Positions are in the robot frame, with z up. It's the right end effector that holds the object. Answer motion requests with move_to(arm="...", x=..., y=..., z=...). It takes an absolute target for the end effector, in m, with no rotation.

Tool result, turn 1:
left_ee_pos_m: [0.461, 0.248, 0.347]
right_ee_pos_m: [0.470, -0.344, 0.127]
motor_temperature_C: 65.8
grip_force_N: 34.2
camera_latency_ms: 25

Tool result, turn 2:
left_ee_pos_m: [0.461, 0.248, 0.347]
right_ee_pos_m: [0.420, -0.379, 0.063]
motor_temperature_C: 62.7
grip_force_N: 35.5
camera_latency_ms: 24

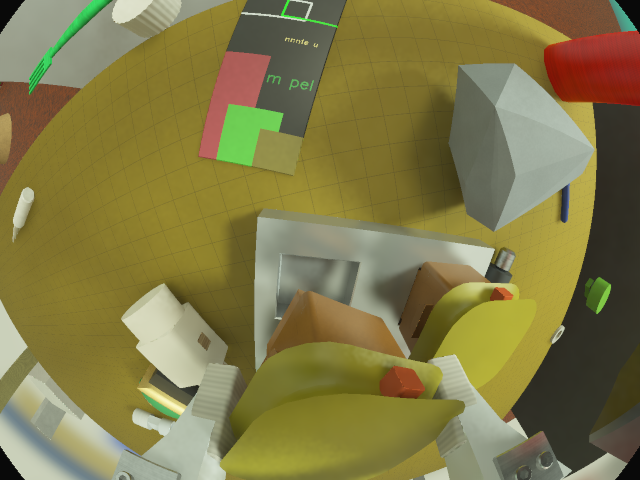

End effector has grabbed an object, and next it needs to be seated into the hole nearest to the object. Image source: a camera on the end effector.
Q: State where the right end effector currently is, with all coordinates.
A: [0.420, -0.379, 0.063]

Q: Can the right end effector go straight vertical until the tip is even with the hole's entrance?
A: move_to(arm="right", x=0.420, y=-0.379, z=0.046)

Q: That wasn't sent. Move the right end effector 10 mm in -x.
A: move_to(arm="right", x=0.410, y=-0.379, z=0.063)

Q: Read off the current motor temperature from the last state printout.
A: 62.7 C

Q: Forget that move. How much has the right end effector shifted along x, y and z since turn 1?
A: [-0.050, -0.035, -0.064]
